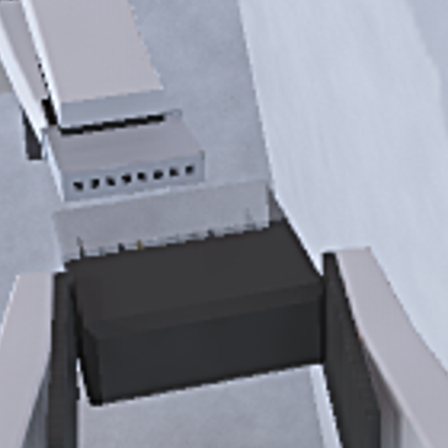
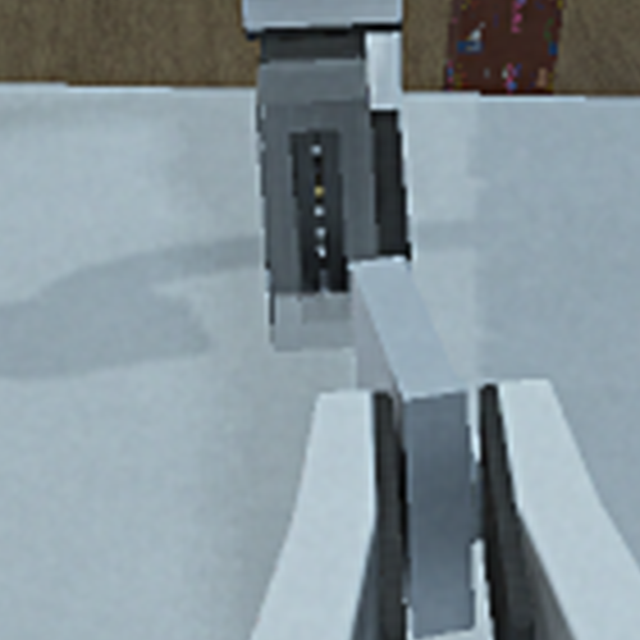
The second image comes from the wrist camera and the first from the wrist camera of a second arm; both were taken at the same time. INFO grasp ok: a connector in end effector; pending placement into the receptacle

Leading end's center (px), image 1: [134, 178]
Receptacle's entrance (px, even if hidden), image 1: [163, 233]
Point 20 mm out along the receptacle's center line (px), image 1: [135, 166]
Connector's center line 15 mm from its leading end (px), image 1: [120, 149]
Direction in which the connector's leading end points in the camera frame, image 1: [0.23, 0.21, -0.95]
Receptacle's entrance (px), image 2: [320, 228]
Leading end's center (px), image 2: [381, 363]
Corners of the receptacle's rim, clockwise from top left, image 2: [289, 132], [339, 129], [349, 321], [302, 323]
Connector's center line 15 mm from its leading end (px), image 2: [415, 452]
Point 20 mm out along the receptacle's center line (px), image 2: [320, 324]
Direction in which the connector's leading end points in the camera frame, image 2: [-0.24, -0.36, 0.90]
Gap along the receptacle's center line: 26.7 mm
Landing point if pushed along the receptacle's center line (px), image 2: [373, 231]
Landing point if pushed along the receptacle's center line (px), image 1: [170, 267]

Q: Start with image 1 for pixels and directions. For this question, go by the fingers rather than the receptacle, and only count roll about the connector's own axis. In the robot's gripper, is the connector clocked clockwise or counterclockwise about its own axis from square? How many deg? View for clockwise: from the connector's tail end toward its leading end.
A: 0 degrees

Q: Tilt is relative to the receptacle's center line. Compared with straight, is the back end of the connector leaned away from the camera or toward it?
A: Away from the camera

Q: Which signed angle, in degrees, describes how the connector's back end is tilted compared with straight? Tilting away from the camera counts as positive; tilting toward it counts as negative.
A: +10°

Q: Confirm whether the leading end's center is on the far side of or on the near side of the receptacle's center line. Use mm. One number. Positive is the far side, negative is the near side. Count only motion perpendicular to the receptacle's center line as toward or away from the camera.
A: 5.7

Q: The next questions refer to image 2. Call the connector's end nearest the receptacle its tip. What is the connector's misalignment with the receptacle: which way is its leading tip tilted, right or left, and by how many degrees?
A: Left, 10 degrees

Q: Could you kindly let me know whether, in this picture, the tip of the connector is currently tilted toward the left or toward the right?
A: The tip is tilted toward the left.
